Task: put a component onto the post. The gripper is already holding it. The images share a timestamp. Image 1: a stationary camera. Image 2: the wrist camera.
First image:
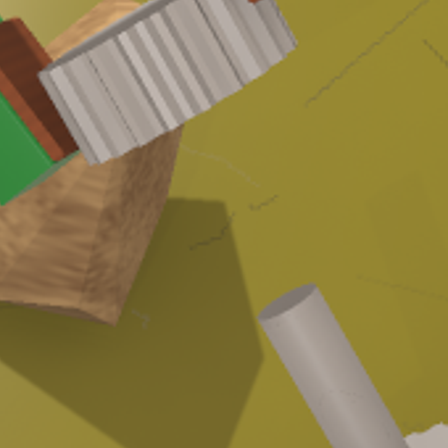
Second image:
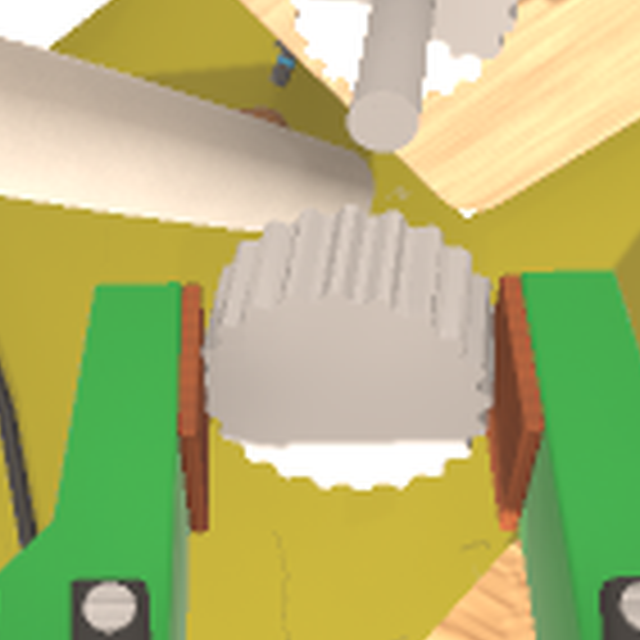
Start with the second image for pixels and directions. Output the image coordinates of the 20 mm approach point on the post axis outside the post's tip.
[367, 220]
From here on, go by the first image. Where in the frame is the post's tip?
[286, 301]
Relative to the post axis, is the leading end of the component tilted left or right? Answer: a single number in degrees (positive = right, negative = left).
-0.9
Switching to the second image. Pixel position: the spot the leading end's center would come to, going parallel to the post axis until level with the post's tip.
[377, 169]
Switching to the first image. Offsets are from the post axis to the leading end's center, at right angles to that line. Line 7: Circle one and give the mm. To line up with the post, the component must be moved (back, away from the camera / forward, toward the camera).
Forward, toward the camera, 6.7 mm
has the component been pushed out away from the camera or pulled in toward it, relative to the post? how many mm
pushed out away from the camera, 6.7 mm
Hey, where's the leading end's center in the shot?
[192, 103]
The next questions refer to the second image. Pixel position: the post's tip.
[383, 122]
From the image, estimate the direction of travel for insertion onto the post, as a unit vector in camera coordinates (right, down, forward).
[0.23, -0.70, 0.67]
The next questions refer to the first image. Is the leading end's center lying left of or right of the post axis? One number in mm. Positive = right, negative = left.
2.3
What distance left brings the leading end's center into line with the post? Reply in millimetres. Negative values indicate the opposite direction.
2.3
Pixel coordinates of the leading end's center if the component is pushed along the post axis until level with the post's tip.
[295, 282]
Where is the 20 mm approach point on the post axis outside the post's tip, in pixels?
[211, 173]
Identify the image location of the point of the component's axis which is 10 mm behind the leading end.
[154, 36]
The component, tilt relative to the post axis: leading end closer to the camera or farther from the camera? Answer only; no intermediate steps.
Closer
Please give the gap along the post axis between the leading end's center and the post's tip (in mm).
28.1 mm
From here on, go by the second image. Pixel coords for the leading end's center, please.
[353, 312]
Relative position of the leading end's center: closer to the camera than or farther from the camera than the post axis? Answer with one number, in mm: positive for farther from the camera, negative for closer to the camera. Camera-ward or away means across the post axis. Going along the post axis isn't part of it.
7.1
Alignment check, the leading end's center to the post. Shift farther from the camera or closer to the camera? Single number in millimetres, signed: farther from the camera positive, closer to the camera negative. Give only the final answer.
-7.1
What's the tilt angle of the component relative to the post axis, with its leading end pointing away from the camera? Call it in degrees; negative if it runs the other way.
-2.8
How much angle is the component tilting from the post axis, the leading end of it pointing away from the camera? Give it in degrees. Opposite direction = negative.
-2.8
